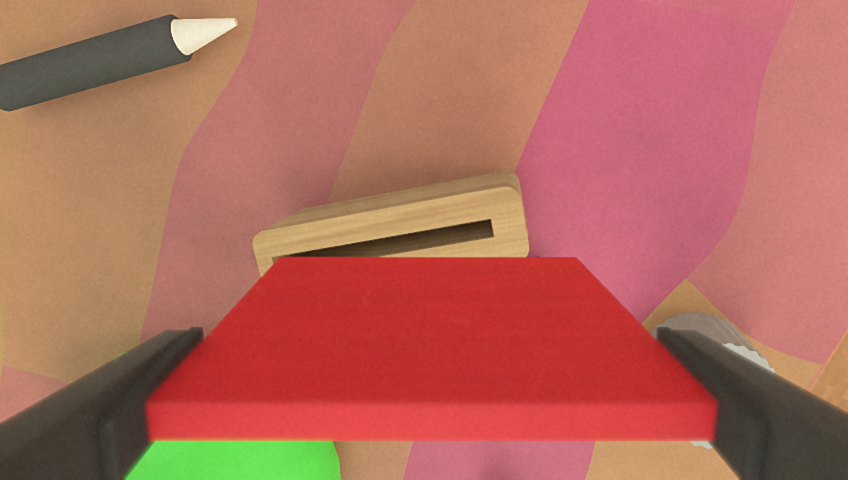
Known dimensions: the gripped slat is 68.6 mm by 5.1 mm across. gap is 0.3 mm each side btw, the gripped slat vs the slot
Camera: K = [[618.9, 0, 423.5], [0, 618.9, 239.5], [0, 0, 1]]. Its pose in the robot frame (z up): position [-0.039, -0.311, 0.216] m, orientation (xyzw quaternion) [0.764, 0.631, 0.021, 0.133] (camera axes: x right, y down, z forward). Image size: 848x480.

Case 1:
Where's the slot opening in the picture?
[379, 247]
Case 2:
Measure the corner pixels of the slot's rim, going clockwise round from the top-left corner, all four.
[271, 257], [490, 218], [494, 237], [275, 274]
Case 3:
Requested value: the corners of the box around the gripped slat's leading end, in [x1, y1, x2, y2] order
[279, 256, 576, 277]
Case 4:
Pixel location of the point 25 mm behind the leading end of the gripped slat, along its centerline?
[428, 301]
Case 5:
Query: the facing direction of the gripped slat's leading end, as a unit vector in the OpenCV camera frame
[0.00, -0.22, 0.98]
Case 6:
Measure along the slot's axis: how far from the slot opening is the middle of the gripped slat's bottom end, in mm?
40.5 mm
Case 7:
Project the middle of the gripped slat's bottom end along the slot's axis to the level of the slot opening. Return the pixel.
[445, 229]
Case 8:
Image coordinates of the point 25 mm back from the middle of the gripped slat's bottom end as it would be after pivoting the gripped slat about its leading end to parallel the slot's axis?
[411, 302]
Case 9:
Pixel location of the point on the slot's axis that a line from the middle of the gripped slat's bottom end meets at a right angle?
[344, 288]
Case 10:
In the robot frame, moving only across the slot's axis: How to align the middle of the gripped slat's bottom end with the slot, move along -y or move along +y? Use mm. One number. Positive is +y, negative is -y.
-20.9
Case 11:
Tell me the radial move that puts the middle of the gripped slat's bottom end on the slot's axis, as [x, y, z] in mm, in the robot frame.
[1.8, -20.9, 0.0]
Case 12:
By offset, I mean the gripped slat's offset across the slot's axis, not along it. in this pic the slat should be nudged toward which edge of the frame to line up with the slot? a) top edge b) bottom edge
b
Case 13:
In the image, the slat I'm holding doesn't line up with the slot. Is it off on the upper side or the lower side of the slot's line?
upper
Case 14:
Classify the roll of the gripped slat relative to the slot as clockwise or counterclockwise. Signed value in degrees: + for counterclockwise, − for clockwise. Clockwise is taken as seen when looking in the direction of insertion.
-12
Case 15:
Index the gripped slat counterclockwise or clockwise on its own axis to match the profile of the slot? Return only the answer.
Counterclockwise
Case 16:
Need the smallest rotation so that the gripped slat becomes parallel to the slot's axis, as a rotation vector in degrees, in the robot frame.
[8, -1, 0]
